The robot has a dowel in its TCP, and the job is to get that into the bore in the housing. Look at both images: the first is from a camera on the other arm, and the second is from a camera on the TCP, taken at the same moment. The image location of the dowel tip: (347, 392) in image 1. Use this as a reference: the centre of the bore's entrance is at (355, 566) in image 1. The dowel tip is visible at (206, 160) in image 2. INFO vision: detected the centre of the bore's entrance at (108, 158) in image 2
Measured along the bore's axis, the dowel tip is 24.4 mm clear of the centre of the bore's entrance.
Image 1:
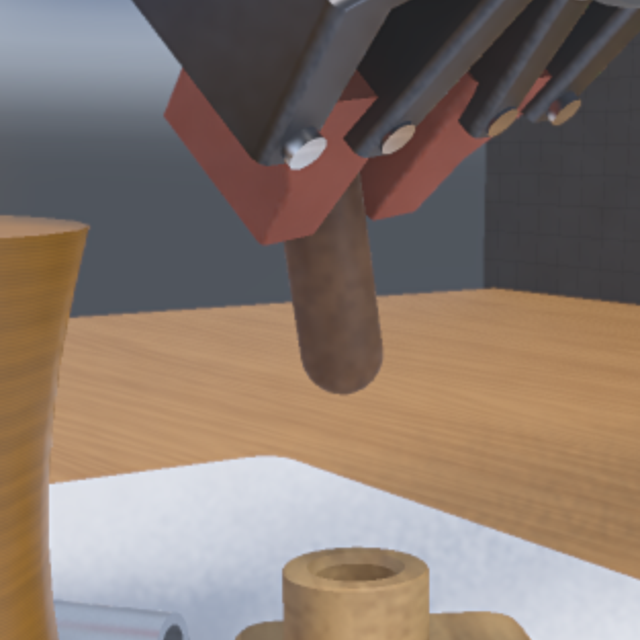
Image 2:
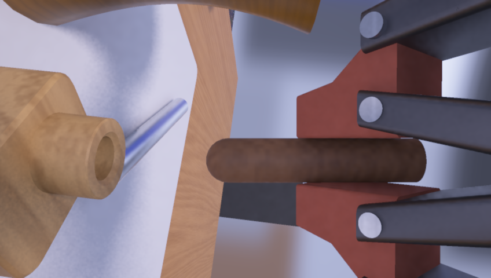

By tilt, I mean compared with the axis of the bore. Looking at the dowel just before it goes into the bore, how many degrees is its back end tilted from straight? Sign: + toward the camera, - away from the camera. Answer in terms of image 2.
-4°
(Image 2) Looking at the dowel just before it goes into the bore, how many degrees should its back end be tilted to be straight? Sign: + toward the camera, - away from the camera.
+4°
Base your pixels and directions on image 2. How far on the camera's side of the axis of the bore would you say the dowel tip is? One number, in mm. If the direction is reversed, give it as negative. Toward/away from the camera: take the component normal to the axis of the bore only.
1
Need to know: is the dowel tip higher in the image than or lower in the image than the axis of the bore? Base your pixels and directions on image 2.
Higher
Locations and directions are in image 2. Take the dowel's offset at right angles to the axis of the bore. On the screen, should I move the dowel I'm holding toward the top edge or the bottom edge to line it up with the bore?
bottom
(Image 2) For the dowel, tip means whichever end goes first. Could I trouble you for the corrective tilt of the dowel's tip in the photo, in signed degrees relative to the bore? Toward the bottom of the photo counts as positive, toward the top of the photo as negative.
-7°
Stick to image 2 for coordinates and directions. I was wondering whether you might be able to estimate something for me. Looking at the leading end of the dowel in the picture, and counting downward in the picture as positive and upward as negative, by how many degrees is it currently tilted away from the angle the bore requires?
+7°
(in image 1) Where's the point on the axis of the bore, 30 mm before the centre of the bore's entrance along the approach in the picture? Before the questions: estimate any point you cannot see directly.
(354, 347)
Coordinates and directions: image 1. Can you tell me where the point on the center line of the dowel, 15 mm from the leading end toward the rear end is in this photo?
(331, 277)
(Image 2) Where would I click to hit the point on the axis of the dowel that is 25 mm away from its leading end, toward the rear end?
(309, 160)
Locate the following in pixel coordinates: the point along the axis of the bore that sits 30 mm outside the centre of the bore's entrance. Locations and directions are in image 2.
(228, 172)
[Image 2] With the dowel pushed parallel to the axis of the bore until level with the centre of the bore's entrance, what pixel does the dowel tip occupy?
(108, 148)
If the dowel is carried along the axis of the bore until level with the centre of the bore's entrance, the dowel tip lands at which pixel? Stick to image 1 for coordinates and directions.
(348, 571)
